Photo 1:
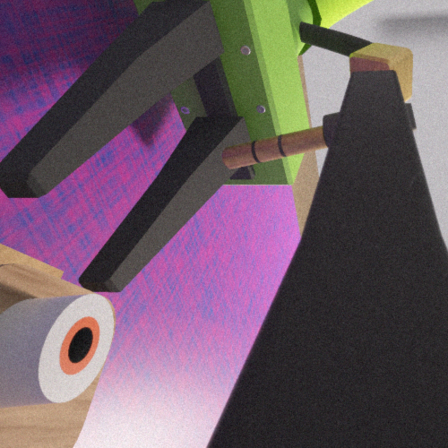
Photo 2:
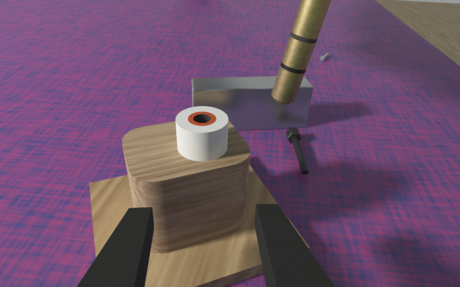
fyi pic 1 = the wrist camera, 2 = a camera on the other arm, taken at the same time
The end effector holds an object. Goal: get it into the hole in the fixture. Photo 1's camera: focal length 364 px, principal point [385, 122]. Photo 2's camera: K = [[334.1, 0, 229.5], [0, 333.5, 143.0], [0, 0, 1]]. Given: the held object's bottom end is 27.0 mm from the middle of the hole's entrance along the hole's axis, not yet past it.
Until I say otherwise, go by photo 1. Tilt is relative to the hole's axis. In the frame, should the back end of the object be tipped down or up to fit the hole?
down
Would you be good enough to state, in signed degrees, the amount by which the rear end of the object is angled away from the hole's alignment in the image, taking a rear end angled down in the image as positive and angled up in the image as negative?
-6.8°
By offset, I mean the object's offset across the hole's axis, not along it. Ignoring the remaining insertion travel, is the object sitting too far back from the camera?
Yes.
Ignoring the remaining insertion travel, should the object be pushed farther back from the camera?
No.
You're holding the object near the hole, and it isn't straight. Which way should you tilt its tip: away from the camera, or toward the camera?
toward
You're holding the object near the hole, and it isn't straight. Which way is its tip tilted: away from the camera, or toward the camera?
away
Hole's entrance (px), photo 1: [80, 344]
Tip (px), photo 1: [226, 158]
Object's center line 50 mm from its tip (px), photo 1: [400, 119]
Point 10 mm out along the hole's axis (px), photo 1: [126, 340]
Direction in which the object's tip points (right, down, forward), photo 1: [-0.97, 0.22, 0.07]
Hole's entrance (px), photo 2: [202, 118]
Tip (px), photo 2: [282, 100]
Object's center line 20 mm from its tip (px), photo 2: [308, 23]
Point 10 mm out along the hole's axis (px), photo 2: [201, 95]
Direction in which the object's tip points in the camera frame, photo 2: [-0.22, 0.81, 0.54]
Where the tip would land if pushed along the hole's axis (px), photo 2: [271, 178]
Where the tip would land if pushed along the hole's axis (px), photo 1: [127, 165]
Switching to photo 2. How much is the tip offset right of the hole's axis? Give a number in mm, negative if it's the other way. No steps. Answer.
+24.9
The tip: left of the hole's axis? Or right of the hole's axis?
Right
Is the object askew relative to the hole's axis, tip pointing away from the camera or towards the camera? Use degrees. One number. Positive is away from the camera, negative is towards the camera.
-1.3
